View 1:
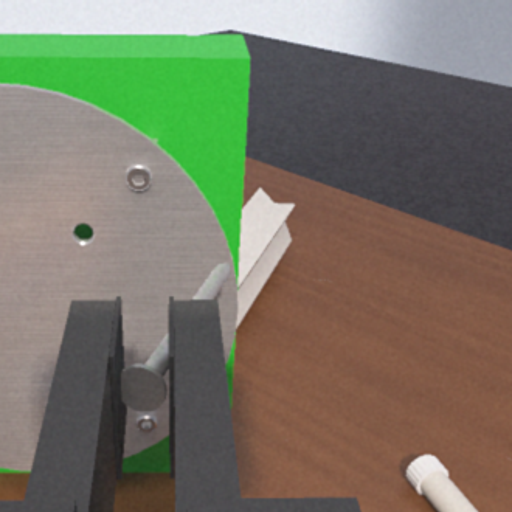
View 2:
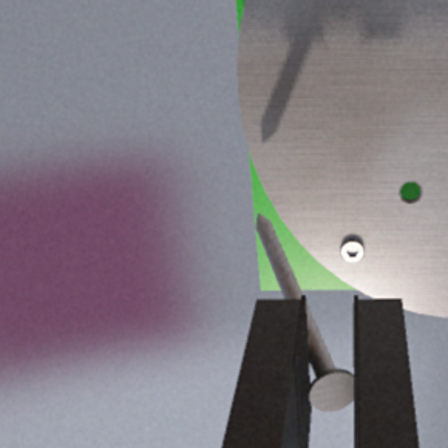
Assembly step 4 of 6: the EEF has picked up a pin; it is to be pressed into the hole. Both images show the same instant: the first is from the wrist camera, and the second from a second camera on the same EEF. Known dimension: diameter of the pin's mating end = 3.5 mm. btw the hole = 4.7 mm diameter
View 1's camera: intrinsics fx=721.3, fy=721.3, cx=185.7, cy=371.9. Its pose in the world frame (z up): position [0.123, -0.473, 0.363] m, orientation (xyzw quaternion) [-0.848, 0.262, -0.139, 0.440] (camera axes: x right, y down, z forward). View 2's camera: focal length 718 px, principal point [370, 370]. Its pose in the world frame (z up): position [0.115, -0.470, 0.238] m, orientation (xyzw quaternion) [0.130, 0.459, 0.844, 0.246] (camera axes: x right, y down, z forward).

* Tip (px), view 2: [258, 214]
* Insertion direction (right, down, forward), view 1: [0.00, -0.57, 0.82]
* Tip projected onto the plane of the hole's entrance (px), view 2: [264, 191]
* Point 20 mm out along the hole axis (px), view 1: [72, 273]
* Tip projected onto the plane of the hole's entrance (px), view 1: [224, 236]
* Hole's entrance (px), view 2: [410, 192]
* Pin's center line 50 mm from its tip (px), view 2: [320, 360]
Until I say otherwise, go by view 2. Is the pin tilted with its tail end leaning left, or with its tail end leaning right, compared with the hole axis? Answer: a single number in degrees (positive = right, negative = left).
16.1
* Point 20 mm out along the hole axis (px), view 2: [419, 225]
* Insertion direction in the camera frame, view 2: [-0.04, -0.54, 0.84]
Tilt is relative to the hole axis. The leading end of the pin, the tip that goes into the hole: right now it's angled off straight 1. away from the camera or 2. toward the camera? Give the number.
2
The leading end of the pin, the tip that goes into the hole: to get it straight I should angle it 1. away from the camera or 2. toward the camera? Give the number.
1
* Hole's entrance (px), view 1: [83, 233]
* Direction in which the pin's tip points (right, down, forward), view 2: [-0.31, -0.62, 0.73]
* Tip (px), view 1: [227, 263]
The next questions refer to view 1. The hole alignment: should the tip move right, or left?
Left
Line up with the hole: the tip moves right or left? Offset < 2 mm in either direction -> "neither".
Left
